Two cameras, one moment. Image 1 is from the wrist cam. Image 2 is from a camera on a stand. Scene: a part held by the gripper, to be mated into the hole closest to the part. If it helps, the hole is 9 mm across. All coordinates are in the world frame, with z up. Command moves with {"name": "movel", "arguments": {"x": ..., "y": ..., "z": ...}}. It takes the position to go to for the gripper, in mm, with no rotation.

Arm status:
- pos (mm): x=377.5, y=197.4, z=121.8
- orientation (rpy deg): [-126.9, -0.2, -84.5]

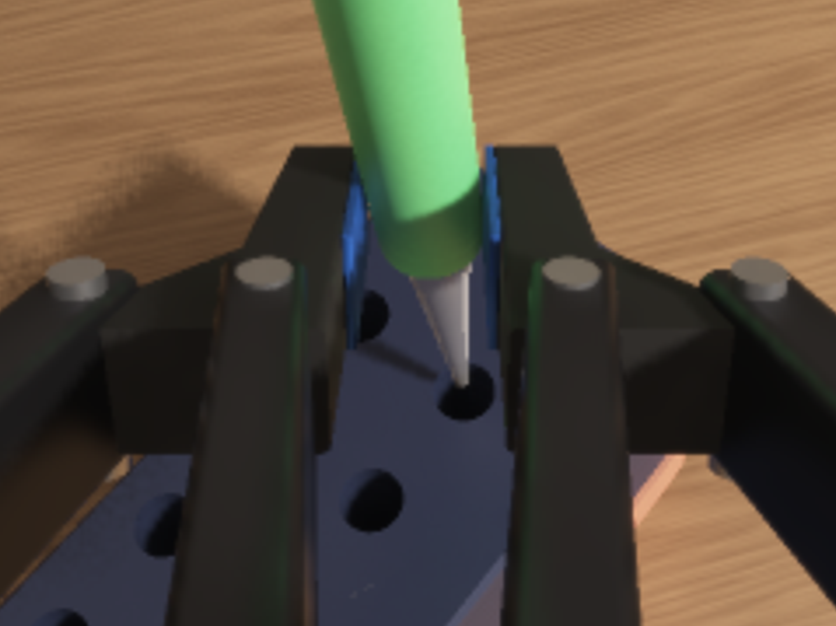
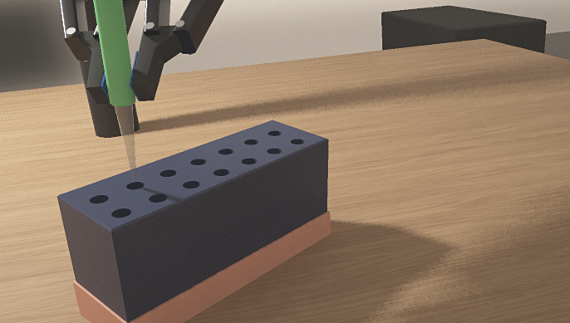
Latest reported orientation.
[-126.9, -0.2, -84.5]
